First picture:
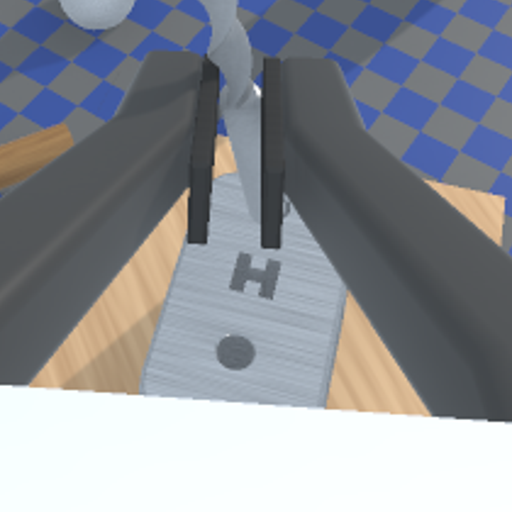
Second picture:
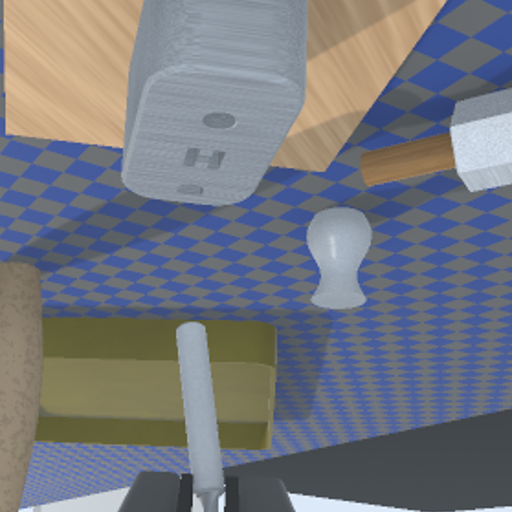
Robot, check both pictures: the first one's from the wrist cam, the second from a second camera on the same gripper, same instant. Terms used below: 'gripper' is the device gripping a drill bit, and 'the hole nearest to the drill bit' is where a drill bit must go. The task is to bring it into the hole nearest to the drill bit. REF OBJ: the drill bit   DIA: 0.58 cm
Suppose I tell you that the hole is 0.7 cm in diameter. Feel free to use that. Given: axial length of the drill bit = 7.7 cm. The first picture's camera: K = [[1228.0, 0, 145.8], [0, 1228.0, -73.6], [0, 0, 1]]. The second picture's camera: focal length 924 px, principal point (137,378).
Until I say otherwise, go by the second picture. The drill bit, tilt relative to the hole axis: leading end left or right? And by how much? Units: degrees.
8 deg left
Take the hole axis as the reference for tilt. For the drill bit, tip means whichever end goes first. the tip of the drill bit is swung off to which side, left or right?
left
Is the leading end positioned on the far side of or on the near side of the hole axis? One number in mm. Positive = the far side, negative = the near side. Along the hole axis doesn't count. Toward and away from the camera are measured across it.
-1.4
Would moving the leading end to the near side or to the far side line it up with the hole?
Far side
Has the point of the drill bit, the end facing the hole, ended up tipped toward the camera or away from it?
Away from it
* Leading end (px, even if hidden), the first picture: (267,209)
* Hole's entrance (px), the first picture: (235,351)
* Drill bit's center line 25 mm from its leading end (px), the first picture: (247,130)
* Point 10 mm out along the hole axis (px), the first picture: (236,322)
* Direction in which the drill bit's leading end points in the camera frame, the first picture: [0.18, 0.63, 0.76]
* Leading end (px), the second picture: (190,327)
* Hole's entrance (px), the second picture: (219,121)
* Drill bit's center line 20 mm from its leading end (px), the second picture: (201,421)
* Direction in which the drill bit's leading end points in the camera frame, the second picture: [-0.08, -0.91, 0.41]
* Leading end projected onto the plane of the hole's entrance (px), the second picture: (200,117)
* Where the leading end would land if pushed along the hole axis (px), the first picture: (256,360)
